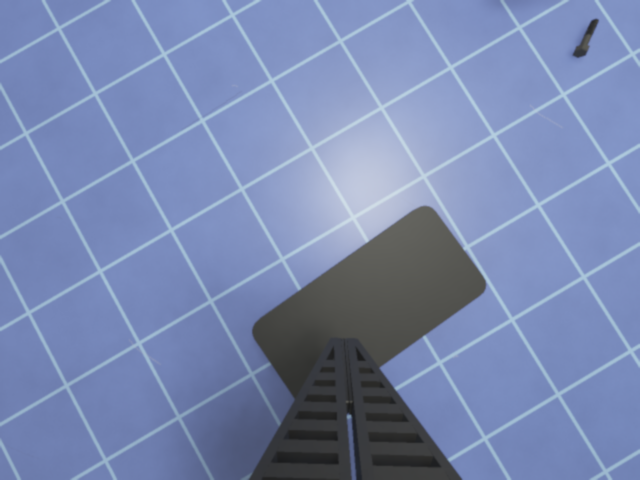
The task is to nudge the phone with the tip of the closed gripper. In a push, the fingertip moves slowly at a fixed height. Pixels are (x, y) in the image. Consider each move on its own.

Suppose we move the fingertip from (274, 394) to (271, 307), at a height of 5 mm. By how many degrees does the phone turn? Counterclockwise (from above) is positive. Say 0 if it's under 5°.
-22

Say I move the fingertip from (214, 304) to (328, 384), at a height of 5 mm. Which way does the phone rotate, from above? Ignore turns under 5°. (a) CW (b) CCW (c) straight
b

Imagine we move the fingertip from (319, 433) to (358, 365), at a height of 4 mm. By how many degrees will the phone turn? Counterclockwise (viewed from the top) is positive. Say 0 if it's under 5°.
-8

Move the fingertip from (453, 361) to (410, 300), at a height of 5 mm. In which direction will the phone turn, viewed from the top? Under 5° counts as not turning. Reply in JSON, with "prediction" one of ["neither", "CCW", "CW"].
{"prediction": "CCW"}

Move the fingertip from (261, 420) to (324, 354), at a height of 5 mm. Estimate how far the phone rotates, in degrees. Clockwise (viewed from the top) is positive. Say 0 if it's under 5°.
0

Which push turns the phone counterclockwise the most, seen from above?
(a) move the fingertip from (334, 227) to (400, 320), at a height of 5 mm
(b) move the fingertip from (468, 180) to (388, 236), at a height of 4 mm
(b)

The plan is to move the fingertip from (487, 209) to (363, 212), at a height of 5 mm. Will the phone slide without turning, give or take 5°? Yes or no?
No

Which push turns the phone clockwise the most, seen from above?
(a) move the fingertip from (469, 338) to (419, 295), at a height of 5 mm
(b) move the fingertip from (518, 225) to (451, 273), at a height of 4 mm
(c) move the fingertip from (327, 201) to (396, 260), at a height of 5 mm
(c)

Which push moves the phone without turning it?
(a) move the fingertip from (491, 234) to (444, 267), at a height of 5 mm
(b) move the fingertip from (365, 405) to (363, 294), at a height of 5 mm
(a)

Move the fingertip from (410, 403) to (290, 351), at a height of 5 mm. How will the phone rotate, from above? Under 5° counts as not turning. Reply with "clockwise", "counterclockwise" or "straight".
clockwise
